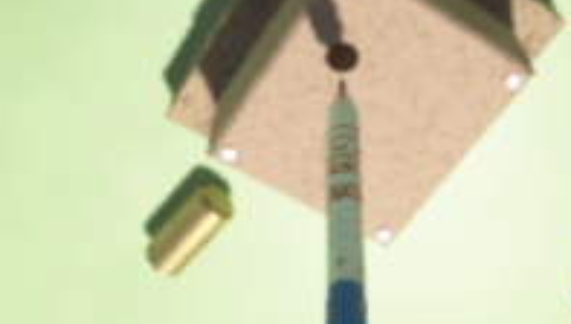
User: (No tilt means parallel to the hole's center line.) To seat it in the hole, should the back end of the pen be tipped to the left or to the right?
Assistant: right
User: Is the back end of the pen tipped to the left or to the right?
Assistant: left
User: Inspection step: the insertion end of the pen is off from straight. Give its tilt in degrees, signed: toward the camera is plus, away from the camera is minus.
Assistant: 3°
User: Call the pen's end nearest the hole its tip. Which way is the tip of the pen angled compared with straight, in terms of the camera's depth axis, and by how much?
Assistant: Toward the camera, 3°
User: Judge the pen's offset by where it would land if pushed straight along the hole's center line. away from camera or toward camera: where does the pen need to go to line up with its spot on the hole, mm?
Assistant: toward camera, 4.3 mm
